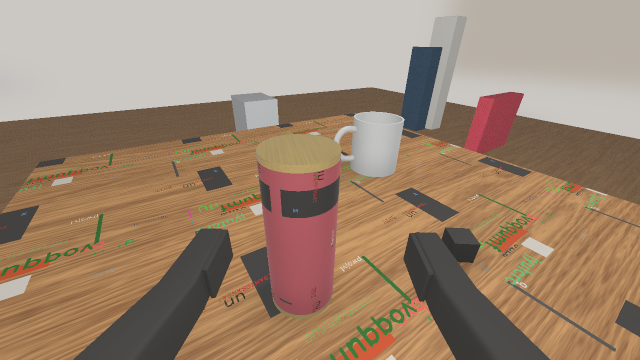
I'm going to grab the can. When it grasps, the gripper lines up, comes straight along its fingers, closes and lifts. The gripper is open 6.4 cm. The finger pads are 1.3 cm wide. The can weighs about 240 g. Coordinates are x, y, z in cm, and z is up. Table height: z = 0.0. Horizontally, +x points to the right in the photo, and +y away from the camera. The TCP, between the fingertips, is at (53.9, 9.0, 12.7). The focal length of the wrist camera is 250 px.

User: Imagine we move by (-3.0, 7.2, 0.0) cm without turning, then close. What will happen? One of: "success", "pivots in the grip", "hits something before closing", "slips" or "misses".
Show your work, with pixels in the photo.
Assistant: Open fingertips: (218, 161) and (321, 163)
Their height above the table: 12.6 cm
Way in: a finger hits the can at (322, 164).
Answer: hits something before closing
